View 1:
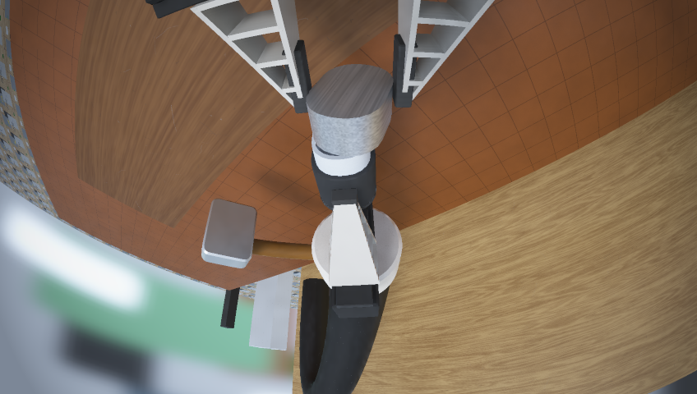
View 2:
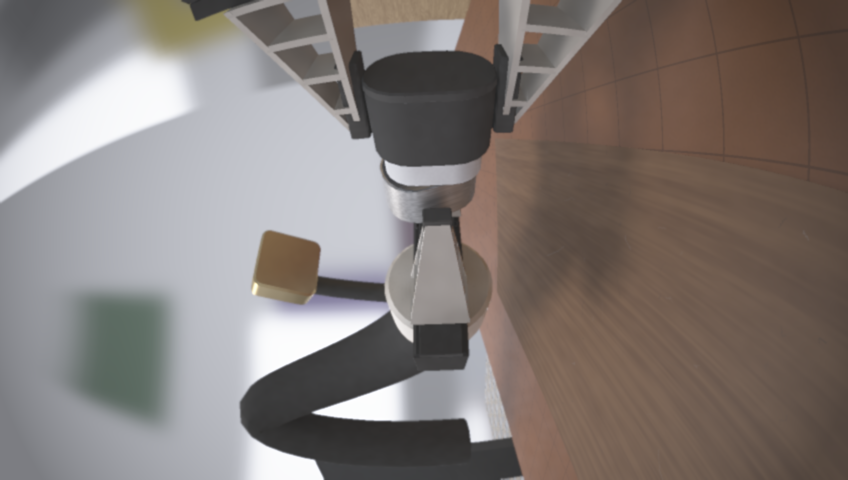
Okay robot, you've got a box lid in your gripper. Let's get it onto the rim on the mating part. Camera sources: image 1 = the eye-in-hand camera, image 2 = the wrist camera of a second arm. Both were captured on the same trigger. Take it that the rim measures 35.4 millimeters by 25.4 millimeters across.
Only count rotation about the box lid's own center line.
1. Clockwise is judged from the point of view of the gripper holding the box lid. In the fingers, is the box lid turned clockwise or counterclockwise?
Clockwise
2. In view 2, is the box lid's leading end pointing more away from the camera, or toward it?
Toward
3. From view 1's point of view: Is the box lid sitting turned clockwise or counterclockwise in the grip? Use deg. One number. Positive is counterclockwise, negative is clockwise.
-22
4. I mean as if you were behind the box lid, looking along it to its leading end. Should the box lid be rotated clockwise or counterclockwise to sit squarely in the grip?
Counterclockwise
